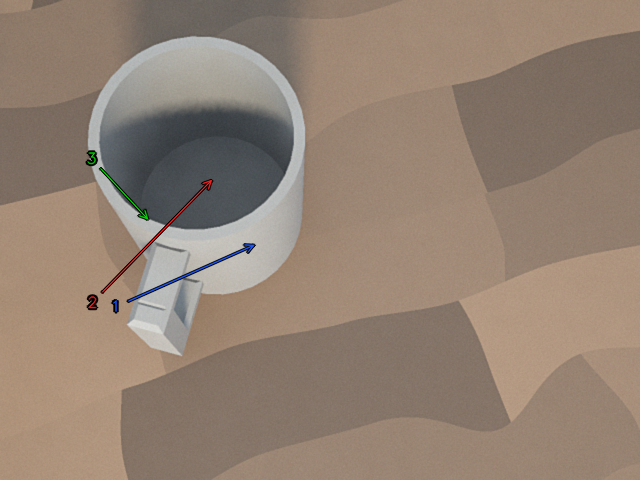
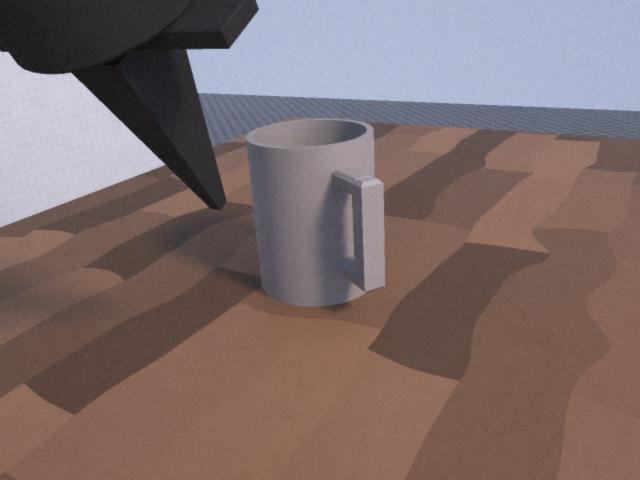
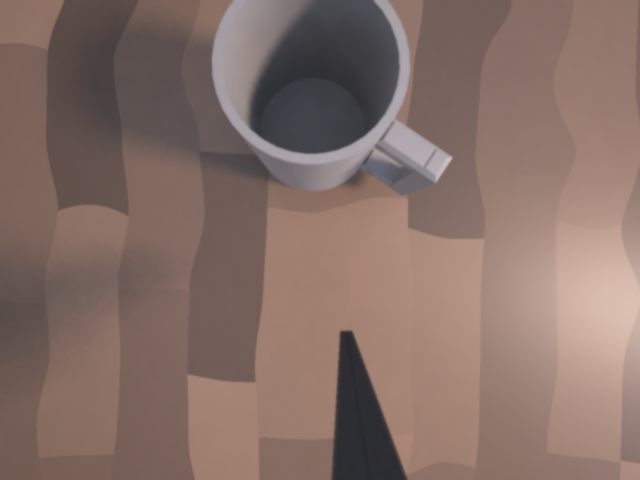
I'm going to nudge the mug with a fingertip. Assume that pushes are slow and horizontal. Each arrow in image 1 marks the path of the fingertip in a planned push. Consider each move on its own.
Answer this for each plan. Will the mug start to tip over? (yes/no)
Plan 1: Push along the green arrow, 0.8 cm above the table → no
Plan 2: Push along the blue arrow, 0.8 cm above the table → no
